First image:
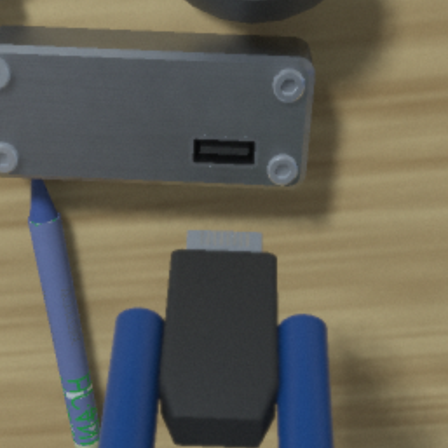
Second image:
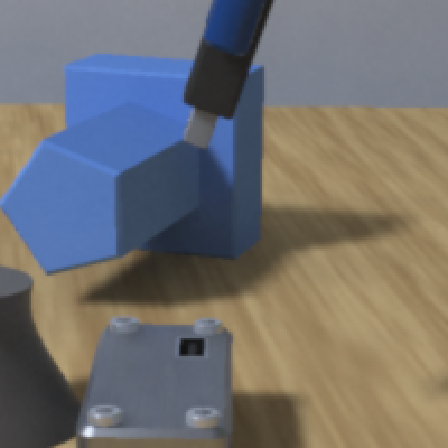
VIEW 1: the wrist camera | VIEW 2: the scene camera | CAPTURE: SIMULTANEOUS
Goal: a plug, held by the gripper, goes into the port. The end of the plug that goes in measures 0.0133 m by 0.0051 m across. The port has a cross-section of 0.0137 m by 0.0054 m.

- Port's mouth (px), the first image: (223,152)
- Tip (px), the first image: (224,240)
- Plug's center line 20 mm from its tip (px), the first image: (221,324)
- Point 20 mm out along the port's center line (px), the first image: (221,186)
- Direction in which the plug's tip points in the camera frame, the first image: [0.04, -0.78, 0.62]
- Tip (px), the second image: (195,140)
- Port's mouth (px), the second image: (192,347)
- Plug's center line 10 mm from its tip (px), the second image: (211,94)
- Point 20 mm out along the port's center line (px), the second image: (192,257)
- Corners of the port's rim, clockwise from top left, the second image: (180,338), (205,338), (204,356), (178,356)
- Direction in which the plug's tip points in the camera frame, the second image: [-0.36, 0.87, 0.33]
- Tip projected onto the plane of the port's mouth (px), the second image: (194,345)
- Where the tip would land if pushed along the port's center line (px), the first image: (230,154)
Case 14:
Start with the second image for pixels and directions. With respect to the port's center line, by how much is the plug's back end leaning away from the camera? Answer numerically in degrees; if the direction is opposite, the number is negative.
0
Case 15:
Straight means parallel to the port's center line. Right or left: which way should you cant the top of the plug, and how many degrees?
Left, 19 degrees
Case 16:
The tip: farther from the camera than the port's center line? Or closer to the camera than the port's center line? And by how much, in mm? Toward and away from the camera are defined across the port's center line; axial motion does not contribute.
1.4 mm farther
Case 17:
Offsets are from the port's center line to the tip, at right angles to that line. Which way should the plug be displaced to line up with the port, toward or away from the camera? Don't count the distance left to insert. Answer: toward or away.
toward
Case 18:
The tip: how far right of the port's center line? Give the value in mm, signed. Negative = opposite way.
0.6
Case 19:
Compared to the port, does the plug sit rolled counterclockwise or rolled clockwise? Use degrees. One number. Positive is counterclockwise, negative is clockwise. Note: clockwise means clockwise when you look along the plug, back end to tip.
0
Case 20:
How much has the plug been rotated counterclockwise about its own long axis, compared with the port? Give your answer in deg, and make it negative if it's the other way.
0
